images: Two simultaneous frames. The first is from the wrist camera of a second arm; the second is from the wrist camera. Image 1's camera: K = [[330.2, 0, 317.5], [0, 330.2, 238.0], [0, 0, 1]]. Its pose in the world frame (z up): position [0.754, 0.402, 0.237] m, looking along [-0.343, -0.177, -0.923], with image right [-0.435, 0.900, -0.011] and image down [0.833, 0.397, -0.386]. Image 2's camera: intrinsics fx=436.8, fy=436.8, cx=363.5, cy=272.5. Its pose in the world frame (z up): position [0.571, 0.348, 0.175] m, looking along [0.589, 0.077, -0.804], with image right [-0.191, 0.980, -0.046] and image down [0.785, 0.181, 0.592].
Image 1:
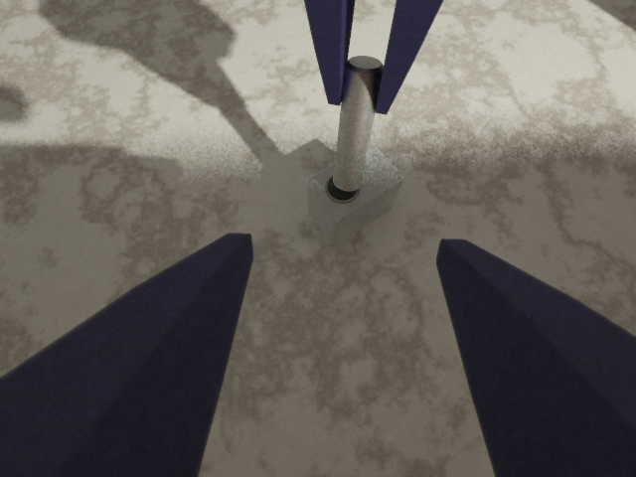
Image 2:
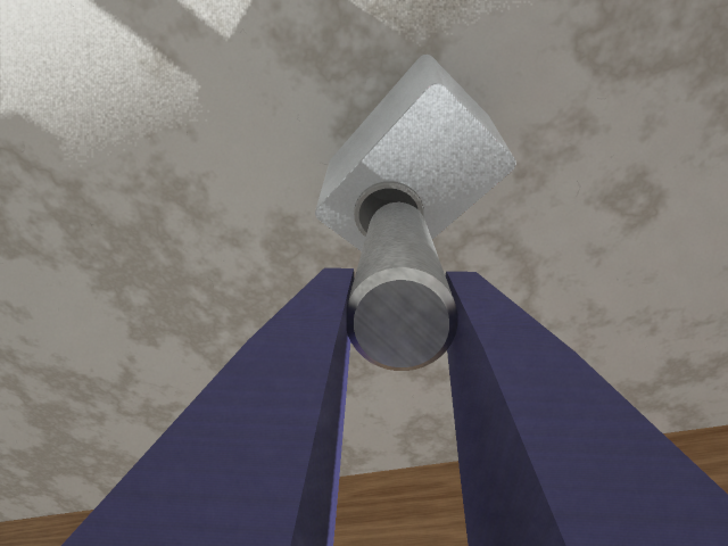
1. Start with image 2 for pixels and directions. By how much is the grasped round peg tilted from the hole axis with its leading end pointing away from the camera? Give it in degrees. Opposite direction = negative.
19

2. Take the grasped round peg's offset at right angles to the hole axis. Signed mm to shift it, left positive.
3 mm

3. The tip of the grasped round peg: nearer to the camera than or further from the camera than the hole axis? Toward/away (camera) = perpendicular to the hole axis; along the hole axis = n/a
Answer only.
further

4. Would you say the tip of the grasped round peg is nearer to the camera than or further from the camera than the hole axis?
further
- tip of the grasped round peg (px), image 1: (347, 183)
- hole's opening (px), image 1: (342, 187)
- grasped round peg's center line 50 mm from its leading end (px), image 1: (358, 110)
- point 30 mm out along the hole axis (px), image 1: (345, 160)
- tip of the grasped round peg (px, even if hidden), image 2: (397, 230)
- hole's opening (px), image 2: (388, 215)
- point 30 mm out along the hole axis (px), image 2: (388, 267)
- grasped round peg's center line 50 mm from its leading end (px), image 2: (399, 278)
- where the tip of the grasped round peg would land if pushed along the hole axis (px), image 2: (397, 219)
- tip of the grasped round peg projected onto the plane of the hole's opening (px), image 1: (346, 189)

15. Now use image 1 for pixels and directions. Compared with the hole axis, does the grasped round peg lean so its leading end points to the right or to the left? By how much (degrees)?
left, 1°
